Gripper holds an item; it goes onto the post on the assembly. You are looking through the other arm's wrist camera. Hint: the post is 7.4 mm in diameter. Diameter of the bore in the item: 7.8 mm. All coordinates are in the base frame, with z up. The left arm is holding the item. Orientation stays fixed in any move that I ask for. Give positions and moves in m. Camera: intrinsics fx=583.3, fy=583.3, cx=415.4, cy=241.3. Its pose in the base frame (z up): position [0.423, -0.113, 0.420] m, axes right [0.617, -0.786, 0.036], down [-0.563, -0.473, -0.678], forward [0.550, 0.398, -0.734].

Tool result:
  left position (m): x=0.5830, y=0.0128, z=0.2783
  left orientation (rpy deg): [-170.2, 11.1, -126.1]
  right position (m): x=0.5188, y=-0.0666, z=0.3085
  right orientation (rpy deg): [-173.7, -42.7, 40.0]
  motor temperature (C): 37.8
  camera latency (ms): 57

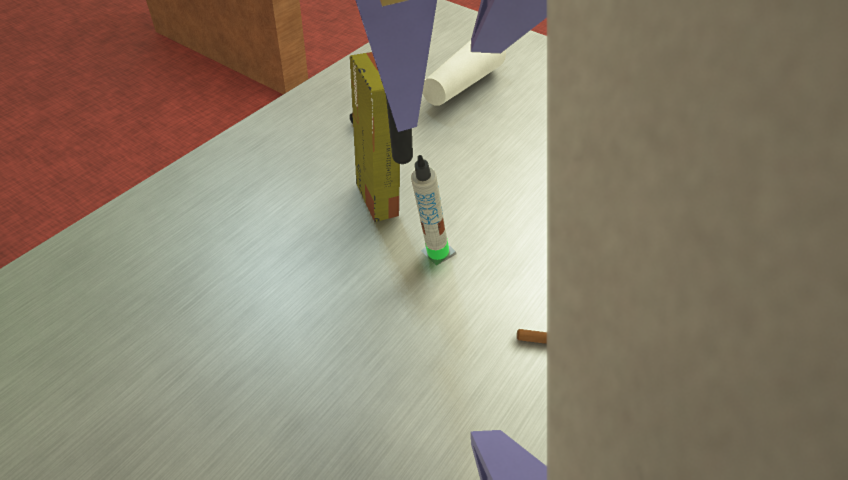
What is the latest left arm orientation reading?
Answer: [-170.2, 11.1, -126.1]
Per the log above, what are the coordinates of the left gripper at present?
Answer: x=0.5830, y=0.0128, z=0.2783
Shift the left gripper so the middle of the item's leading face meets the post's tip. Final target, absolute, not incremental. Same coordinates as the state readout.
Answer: x=0.5875, y=0.0060, z=0.2785
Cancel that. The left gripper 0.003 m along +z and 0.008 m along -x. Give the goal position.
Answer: x=0.5750, y=0.0128, z=0.2813
